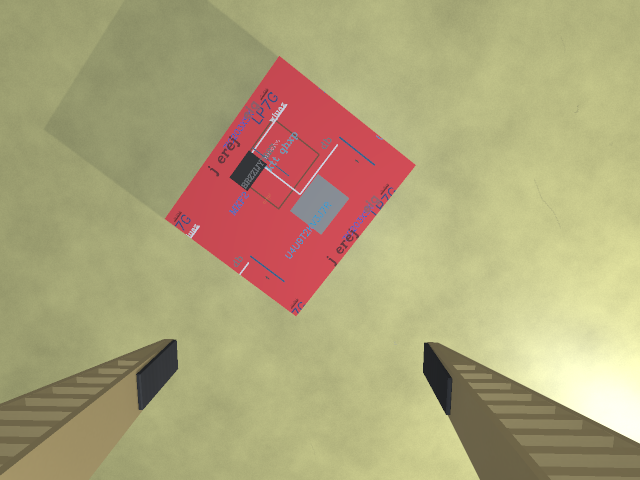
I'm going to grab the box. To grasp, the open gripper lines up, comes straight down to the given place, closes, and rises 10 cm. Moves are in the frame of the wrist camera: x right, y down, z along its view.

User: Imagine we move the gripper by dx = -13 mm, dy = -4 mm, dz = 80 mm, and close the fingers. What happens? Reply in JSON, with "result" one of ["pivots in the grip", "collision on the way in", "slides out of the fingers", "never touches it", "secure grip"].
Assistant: {"result": "never touches it"}

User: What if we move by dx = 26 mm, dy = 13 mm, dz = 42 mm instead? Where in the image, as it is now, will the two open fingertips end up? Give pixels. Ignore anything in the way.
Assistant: [263, 351] and [448, 353]

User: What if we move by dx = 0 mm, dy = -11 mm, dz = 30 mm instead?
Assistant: [204, 310] and [403, 312]
